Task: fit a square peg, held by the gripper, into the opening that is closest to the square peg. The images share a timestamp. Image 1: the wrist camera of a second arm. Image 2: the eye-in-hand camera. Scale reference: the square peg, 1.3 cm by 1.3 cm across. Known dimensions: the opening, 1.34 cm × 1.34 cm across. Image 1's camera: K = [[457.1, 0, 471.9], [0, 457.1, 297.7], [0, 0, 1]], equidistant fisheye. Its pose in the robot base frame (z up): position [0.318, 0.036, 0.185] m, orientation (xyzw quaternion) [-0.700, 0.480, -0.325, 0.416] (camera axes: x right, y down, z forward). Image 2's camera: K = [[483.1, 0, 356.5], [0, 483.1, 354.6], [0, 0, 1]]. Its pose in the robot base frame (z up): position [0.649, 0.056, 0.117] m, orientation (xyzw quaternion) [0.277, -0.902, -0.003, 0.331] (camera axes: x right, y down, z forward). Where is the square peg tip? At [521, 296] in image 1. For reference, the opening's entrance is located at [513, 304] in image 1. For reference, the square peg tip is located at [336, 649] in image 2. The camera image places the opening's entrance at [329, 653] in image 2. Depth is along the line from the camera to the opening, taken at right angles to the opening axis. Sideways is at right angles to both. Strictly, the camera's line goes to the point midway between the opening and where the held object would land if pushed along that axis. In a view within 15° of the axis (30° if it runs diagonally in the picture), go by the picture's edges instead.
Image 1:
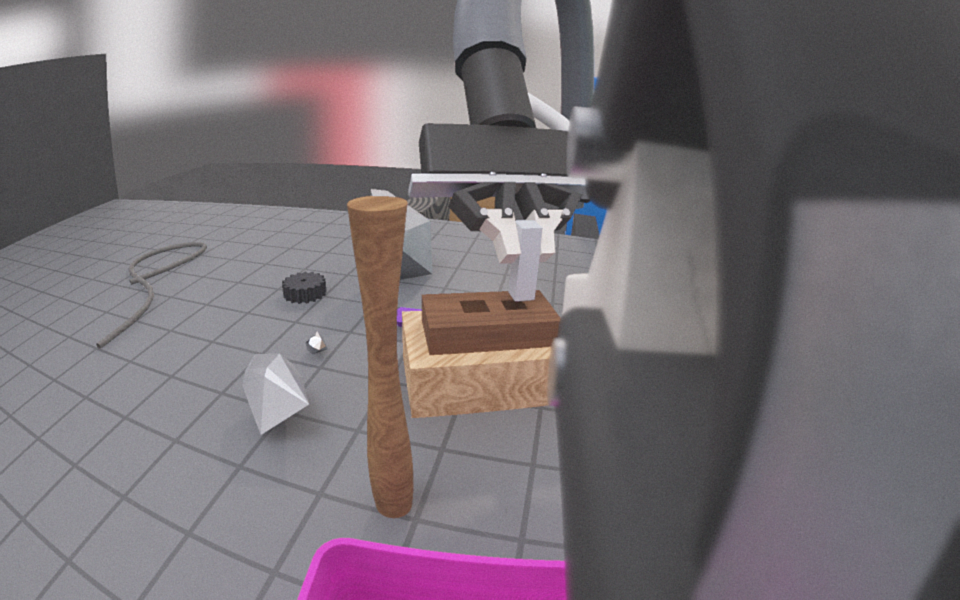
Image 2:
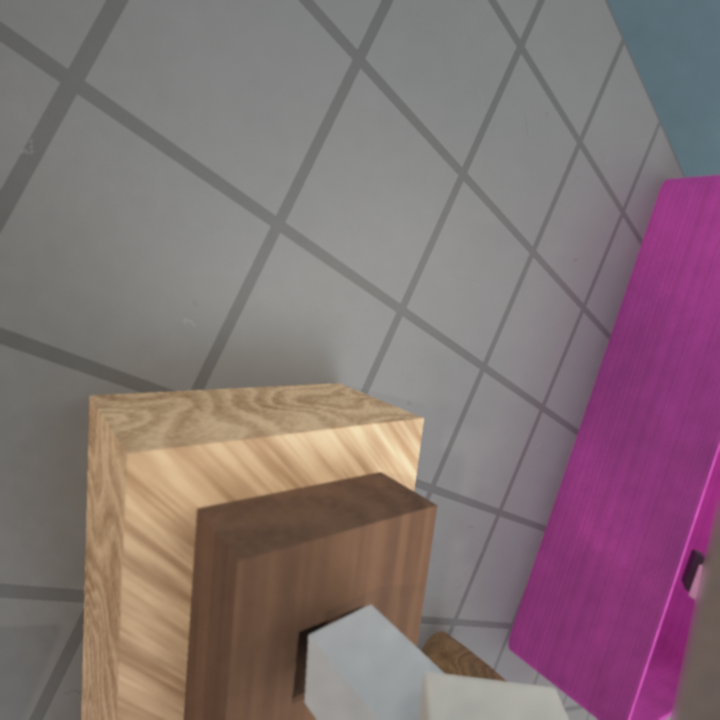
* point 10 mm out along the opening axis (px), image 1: [515, 290]
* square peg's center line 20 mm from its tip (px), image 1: [524, 267]
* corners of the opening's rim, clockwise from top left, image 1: [501, 300], [520, 299], [527, 308], [506, 309]
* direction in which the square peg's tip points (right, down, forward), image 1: [-0.05, 0.89, 0.46]
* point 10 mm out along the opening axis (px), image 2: [361, 693]
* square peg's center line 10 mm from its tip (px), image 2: [373, 691]
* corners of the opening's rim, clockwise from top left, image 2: [300, 633], [361, 608], [354, 670], [293, 701]
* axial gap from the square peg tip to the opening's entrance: 4.4 mm
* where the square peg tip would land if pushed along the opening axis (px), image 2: [322, 632]
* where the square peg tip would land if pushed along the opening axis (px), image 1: [520, 302]

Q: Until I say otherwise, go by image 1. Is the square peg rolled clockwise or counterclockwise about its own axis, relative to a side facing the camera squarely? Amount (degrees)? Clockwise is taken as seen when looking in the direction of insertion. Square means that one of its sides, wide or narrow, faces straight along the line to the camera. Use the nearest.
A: 23 degrees counterclockwise

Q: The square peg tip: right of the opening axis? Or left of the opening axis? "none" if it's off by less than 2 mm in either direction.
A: right

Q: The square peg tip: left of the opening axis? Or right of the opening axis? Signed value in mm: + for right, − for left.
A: +4.0

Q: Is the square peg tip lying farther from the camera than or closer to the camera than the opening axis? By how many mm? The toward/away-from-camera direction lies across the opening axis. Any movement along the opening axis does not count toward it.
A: 3.5 mm farther

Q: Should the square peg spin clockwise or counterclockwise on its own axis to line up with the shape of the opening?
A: clockwise

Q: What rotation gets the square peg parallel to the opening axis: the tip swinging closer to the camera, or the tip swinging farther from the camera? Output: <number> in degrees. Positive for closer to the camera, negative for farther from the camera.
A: +1
